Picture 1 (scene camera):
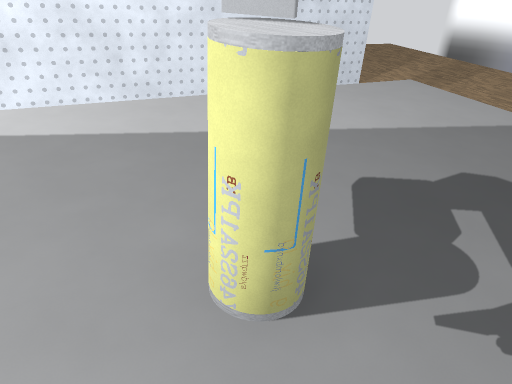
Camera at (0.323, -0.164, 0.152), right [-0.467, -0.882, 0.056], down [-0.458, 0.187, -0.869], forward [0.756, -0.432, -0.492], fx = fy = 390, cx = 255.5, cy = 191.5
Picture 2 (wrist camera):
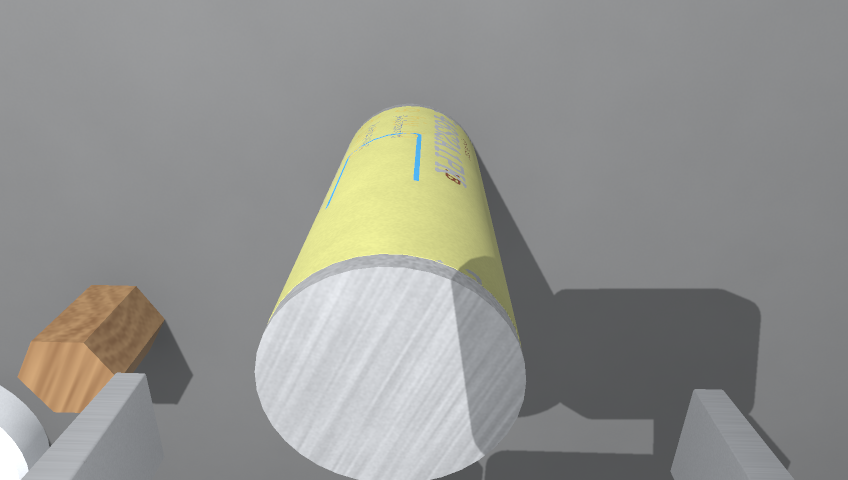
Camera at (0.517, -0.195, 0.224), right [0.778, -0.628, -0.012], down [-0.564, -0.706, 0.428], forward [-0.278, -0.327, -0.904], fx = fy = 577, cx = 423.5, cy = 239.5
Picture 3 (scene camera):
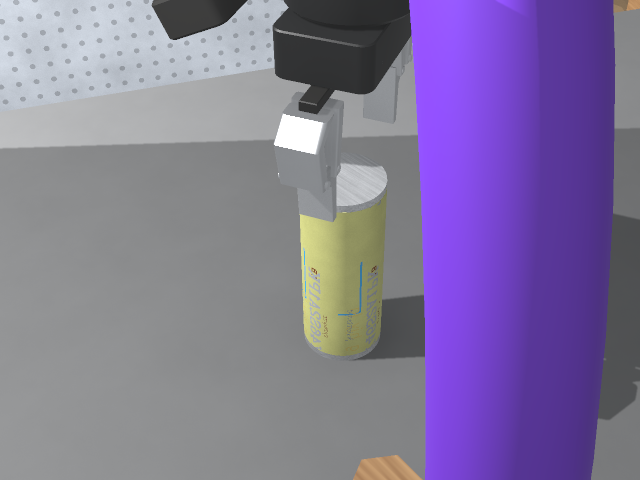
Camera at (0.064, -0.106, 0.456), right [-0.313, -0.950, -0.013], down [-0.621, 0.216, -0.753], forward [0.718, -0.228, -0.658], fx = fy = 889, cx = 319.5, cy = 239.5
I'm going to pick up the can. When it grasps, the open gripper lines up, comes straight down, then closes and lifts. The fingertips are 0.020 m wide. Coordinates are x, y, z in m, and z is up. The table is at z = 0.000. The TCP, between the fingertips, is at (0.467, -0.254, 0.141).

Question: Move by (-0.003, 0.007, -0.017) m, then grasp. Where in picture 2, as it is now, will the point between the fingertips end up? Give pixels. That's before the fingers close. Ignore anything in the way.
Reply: (386, 353)

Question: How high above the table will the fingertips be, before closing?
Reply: 0.124 m

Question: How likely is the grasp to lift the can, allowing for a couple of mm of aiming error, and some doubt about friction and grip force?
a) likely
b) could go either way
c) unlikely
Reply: a

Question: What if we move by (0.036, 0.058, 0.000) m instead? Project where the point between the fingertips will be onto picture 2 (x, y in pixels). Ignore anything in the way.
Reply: (351, 42)
